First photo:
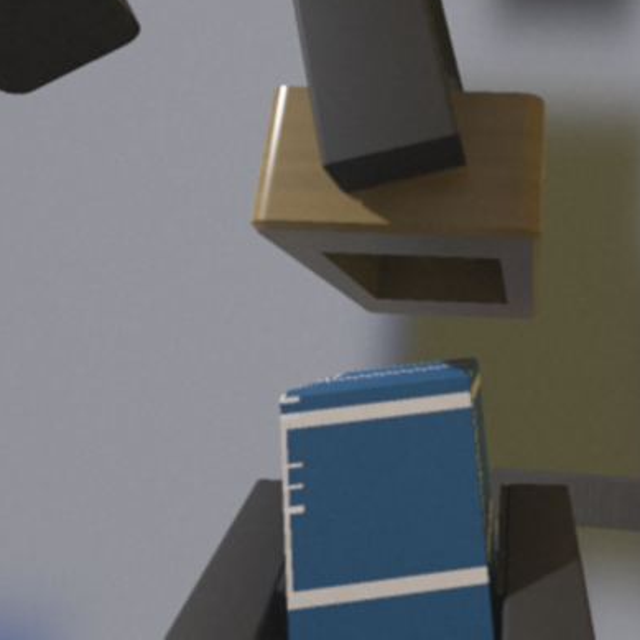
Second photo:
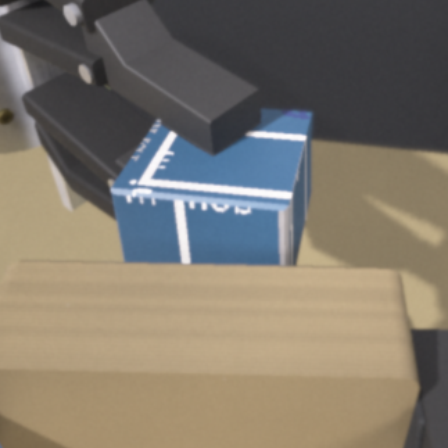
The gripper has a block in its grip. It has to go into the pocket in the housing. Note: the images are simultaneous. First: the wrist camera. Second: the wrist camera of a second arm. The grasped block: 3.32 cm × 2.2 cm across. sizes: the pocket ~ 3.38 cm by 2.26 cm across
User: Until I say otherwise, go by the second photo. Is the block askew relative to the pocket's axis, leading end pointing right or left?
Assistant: Left
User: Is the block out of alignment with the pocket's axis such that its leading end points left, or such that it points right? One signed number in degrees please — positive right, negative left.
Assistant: -10
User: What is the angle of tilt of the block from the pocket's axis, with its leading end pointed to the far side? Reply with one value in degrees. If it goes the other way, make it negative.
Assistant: -7
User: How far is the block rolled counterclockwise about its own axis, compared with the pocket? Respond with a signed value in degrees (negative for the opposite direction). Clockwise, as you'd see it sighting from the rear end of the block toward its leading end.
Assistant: -2
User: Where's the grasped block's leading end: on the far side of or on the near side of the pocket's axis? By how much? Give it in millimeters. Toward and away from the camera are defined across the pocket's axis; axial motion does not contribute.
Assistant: Near side, 3.4 mm
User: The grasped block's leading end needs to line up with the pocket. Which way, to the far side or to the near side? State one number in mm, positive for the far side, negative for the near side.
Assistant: +3.4
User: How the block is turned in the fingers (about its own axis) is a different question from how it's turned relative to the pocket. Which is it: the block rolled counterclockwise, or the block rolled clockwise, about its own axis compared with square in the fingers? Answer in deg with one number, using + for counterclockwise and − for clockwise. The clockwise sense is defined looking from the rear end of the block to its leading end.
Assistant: -1
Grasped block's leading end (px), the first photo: (395, 371)
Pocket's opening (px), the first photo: (428, 282)
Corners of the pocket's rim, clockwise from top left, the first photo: (319, 251), (500, 258), (508, 304), (376, 299)
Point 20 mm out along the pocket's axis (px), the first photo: (415, 426)
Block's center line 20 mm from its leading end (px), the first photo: (406, 524)
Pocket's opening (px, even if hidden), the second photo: (193, 320)
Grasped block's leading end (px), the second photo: (201, 245)
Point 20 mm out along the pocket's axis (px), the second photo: (208, 227)
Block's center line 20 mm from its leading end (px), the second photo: (228, 180)
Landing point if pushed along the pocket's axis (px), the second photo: (190, 308)
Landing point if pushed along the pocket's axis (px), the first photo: (404, 280)
